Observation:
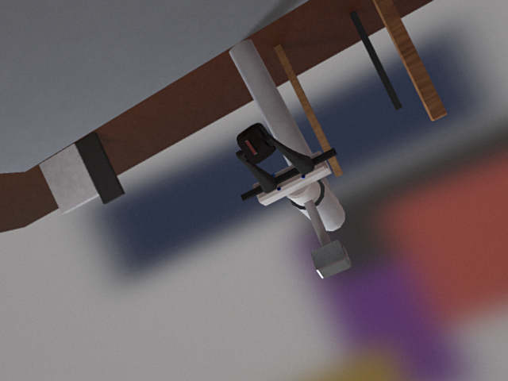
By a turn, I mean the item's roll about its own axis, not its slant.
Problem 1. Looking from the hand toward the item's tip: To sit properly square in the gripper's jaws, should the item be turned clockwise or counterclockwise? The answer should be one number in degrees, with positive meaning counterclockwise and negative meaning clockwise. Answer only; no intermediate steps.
7
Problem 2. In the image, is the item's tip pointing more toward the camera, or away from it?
toward
